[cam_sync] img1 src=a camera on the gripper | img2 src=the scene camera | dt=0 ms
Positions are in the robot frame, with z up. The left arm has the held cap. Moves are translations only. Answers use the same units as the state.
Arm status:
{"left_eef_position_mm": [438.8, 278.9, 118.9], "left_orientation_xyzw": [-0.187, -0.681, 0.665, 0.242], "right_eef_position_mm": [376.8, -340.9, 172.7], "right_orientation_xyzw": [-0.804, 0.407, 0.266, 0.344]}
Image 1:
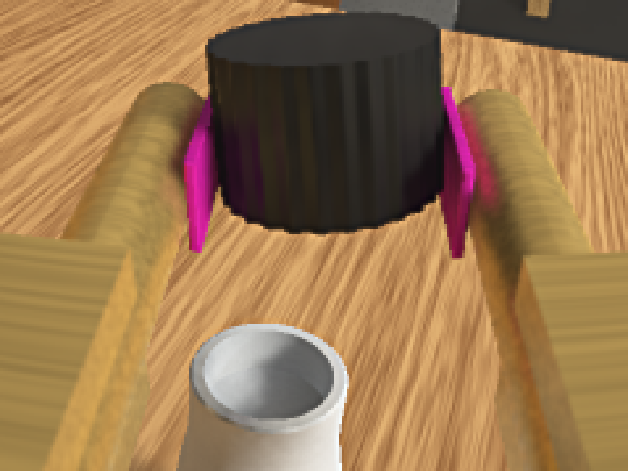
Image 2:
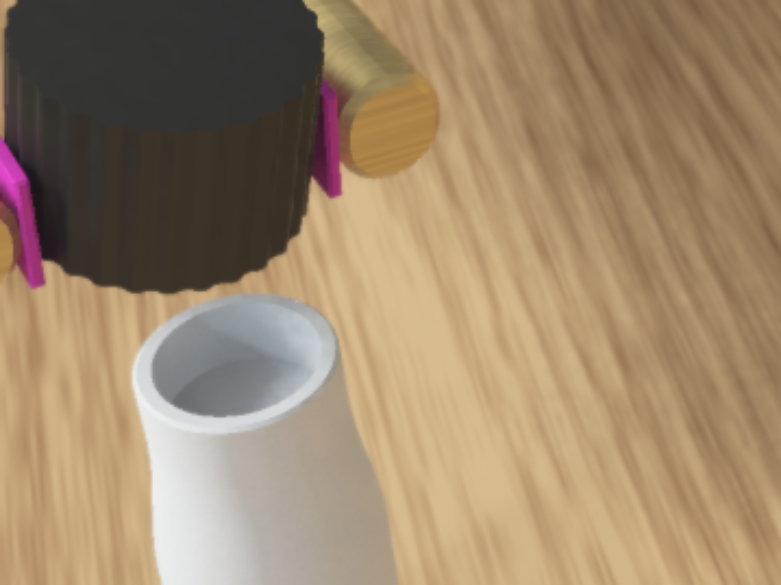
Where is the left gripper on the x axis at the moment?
438.8
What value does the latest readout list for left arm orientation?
[-0.187, -0.681, 0.665, 0.242]
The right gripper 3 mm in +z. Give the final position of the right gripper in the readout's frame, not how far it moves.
[376.8, -340.9, 175.7]
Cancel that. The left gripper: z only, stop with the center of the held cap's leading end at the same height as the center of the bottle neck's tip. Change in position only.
[0.0, 0.0, -34.9]
